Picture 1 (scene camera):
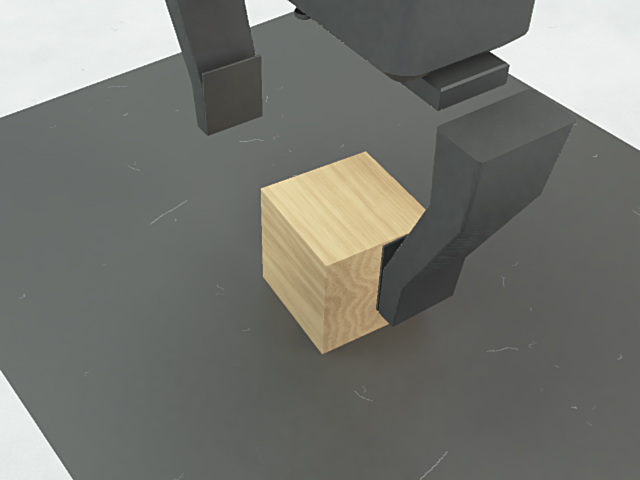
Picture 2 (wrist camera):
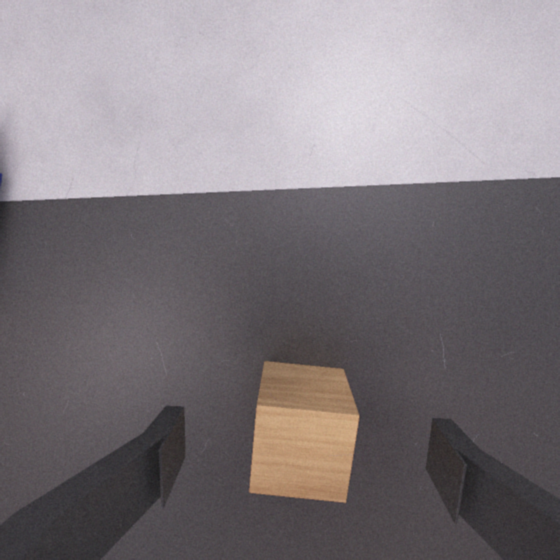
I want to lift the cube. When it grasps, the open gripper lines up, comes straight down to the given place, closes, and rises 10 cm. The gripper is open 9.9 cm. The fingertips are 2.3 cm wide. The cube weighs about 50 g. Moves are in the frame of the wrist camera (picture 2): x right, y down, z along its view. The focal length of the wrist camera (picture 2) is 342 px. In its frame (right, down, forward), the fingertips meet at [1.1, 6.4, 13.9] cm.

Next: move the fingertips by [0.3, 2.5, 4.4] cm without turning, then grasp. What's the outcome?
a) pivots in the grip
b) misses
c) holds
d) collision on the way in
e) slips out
c

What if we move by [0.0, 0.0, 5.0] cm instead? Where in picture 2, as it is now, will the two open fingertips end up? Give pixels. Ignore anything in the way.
[210, 392] and [389, 400]

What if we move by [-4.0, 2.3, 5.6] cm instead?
[142, 428] and [315, 436]

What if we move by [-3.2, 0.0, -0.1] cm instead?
[106, 432] and [349, 444]
